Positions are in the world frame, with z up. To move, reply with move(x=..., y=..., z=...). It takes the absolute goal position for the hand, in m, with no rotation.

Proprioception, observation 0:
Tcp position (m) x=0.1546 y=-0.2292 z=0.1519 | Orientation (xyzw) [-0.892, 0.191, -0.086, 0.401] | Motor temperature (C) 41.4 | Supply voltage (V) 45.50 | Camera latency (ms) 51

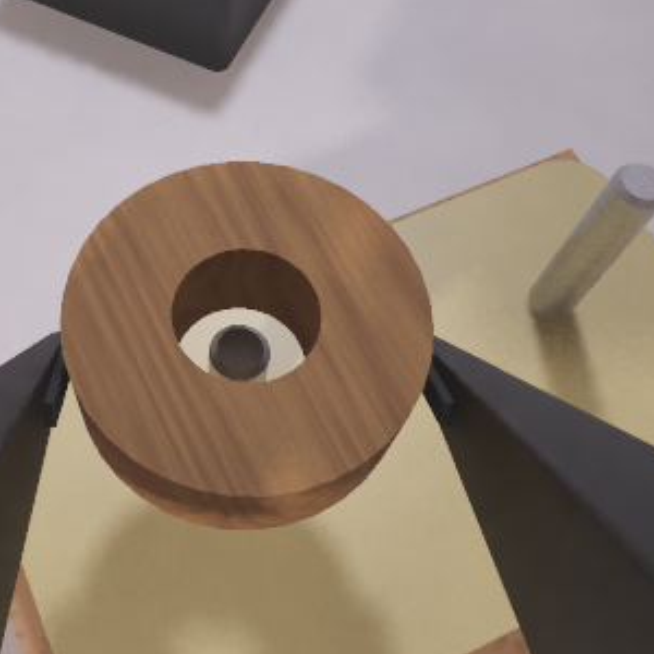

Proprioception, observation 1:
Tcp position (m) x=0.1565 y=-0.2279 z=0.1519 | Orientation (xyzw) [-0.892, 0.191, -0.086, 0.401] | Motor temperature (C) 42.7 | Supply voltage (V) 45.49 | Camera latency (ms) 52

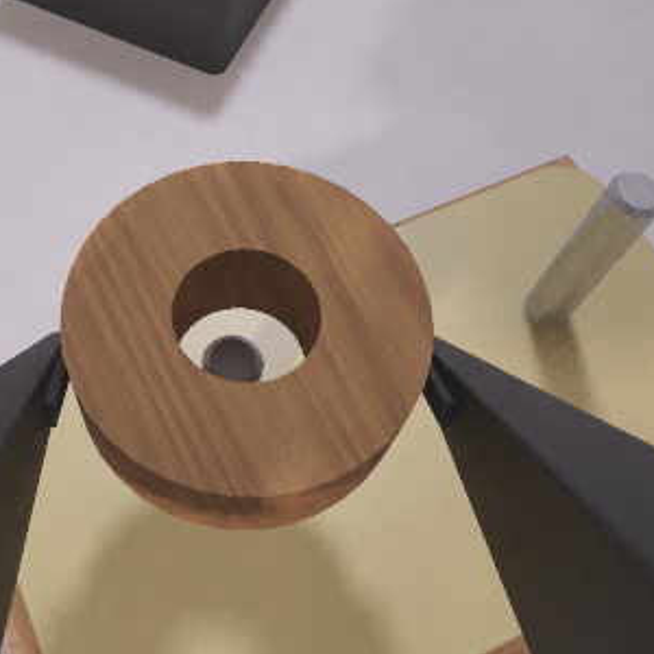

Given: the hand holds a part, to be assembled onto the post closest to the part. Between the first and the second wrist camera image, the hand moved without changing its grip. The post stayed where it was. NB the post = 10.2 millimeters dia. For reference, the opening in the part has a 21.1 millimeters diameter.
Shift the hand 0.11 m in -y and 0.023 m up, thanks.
move(x=0.1565, y=-0.3379, z=0.1749)
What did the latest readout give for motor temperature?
42.7 C
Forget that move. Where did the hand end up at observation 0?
x=0.1546 y=-0.2292 z=0.1519
